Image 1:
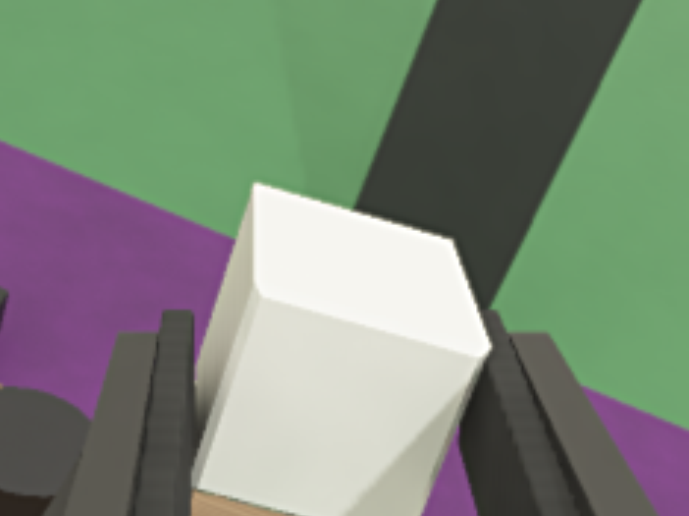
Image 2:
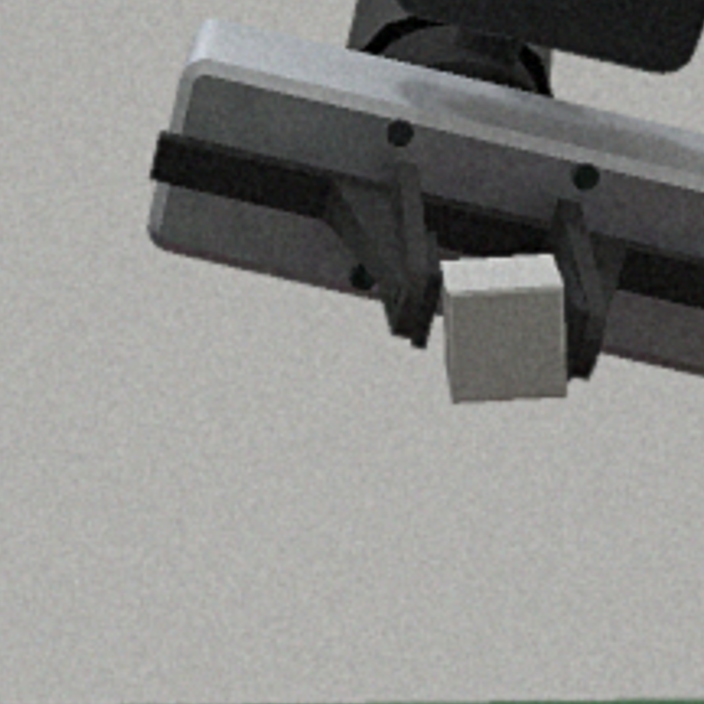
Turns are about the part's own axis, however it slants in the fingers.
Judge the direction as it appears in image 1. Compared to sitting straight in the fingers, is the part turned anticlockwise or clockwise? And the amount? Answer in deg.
17 degrees clockwise
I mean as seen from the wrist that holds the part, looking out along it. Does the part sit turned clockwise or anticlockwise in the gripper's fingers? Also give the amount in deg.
17 degrees clockwise
